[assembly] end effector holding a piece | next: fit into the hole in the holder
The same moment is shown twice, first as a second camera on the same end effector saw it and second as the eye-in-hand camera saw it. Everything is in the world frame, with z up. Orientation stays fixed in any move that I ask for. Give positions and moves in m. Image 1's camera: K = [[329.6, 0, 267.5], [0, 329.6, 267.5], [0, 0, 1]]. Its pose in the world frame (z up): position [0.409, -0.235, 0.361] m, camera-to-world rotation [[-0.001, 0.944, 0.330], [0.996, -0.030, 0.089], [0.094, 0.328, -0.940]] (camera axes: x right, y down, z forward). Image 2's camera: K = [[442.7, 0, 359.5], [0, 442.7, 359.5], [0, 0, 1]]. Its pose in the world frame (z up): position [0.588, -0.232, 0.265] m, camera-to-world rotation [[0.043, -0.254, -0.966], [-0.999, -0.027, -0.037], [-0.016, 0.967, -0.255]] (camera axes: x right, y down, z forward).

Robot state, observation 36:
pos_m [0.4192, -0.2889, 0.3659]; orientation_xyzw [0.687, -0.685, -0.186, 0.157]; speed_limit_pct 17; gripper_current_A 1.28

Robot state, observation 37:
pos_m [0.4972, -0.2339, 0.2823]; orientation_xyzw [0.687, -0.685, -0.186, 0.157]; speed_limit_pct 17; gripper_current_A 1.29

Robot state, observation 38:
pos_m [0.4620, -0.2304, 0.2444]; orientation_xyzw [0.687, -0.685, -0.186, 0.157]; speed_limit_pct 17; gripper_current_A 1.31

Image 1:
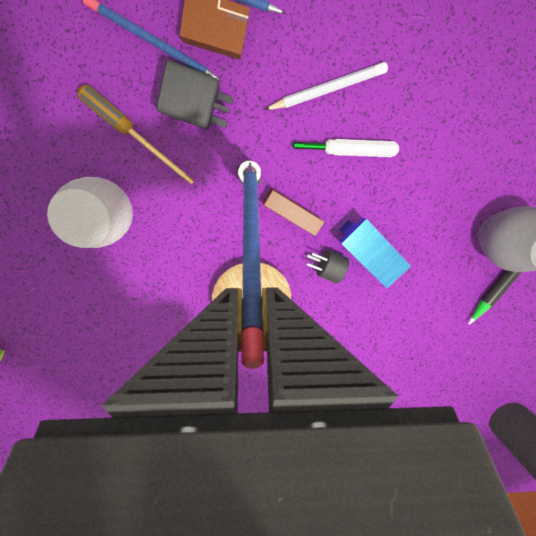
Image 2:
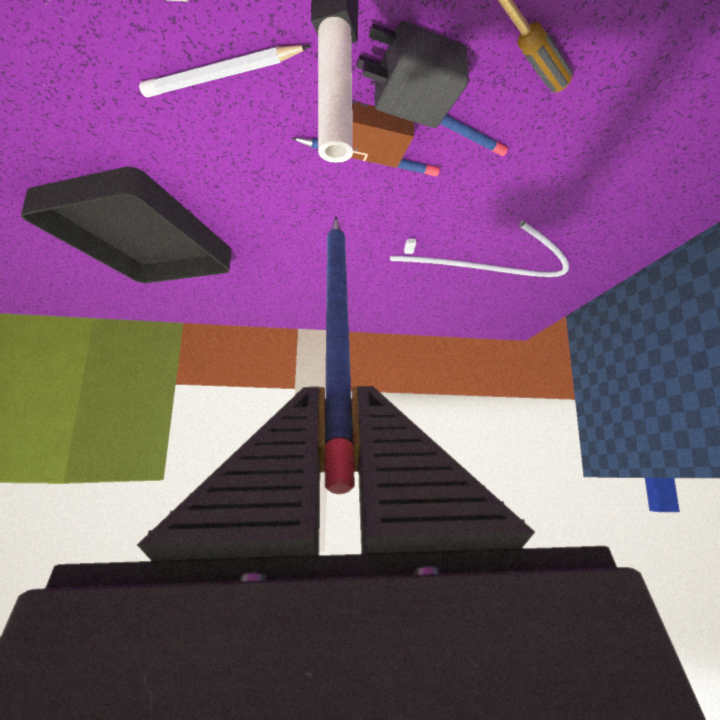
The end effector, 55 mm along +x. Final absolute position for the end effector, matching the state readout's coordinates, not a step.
[0.5170, -0.2304, 0.2444]
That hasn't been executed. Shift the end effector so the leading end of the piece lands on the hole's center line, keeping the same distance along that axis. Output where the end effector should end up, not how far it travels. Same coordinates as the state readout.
[0.4665, -0.2306, 0.2449]
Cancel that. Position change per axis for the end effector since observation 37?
[-0.0352, 0.0035, -0.0379]
